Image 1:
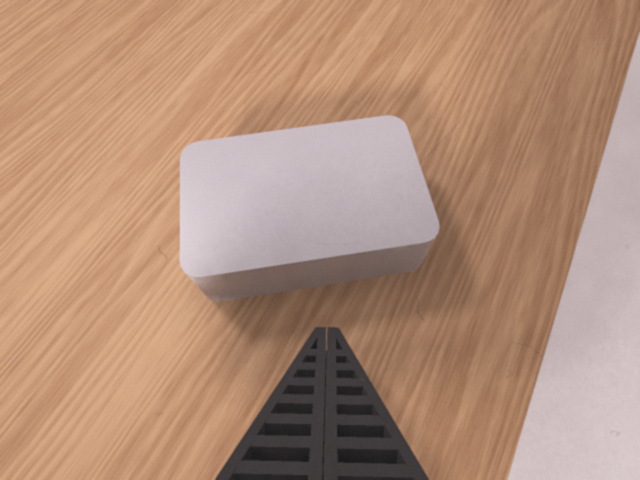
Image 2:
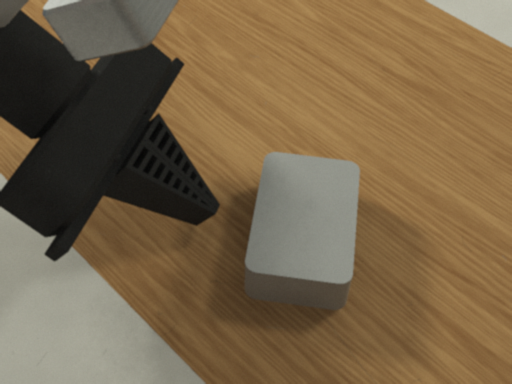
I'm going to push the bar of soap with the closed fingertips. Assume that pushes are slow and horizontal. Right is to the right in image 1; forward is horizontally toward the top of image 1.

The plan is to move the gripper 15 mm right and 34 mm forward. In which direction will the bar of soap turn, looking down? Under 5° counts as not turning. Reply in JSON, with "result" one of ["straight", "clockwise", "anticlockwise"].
{"result": "anticlockwise"}

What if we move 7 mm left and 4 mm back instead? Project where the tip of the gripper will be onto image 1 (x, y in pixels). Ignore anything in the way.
[303, 367]

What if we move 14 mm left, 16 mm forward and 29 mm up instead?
[265, 260]
